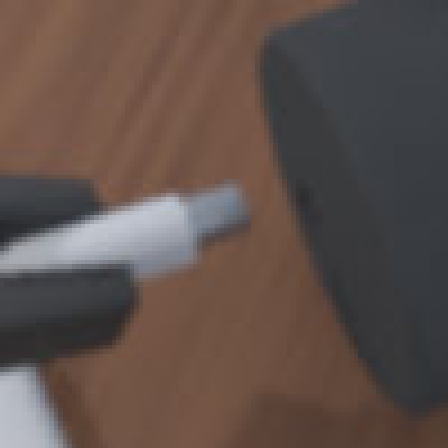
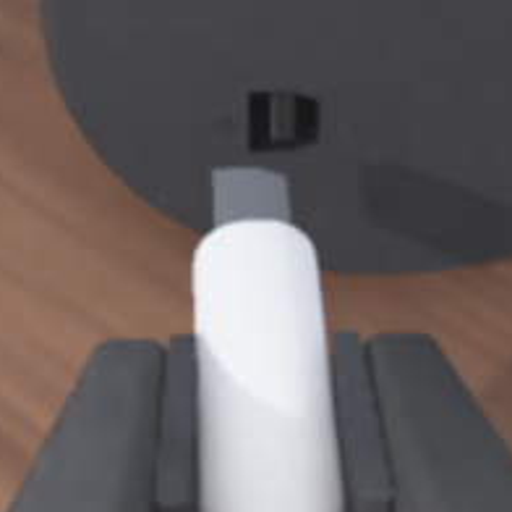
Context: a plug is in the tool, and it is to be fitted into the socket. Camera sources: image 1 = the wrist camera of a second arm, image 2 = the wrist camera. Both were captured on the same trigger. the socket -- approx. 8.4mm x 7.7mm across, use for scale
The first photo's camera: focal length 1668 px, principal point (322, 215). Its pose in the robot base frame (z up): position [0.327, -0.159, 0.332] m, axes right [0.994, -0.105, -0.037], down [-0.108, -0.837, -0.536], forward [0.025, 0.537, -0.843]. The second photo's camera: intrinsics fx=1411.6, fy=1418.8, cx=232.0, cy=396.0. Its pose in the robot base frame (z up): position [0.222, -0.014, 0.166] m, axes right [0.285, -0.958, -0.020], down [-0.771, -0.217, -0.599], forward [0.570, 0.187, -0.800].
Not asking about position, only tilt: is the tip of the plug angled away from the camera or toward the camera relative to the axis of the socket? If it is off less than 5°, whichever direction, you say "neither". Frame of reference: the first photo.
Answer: Away

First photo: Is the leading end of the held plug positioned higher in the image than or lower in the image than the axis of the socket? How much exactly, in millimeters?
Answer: Higher, 3.6 mm

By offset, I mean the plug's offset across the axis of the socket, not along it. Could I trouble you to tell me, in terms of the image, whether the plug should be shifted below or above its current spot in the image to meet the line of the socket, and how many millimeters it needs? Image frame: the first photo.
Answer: Below, 3.6 mm

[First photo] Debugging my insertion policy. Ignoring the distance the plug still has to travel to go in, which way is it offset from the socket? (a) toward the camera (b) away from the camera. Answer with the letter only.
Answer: b

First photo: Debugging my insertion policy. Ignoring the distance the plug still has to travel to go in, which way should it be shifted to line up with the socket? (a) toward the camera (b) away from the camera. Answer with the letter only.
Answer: a

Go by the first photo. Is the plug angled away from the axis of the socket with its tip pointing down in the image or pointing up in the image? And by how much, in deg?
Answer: Down, 3°

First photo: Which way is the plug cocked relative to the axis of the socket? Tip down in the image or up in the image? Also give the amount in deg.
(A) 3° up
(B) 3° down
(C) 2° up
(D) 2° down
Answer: B
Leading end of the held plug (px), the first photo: (243, 210)
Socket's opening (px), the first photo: (308, 206)
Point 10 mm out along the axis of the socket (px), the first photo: (260, 224)
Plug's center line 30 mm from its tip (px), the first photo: (95, 256)
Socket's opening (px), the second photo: (284, 122)
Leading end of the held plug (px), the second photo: (249, 198)
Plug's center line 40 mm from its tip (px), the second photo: (270, 496)
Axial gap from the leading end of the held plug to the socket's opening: 11.9 mm
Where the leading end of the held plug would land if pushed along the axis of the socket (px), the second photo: (247, 118)
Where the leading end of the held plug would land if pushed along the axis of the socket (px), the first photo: (300, 189)
